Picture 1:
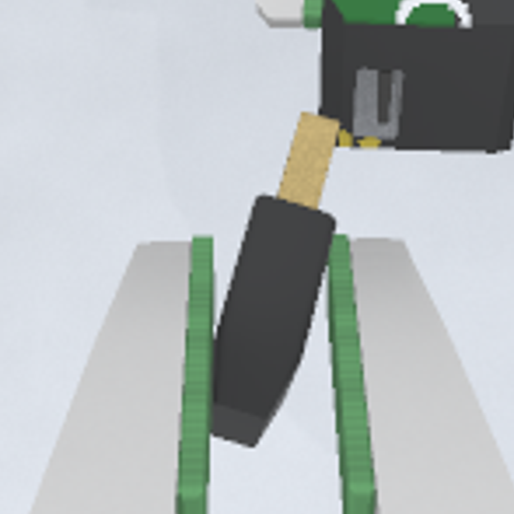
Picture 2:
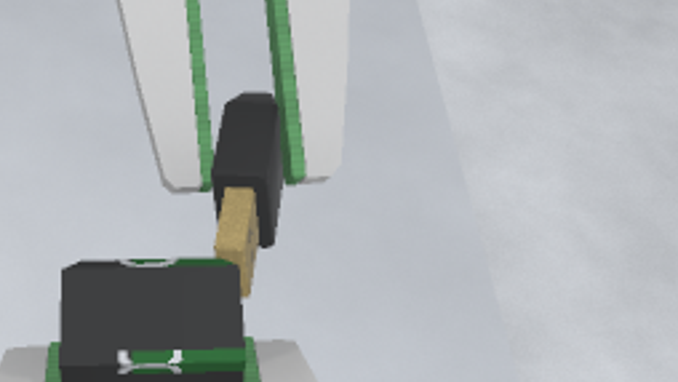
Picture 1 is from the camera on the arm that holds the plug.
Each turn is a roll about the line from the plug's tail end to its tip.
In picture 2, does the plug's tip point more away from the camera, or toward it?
toward
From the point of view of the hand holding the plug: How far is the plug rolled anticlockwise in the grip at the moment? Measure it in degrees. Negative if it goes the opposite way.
-7
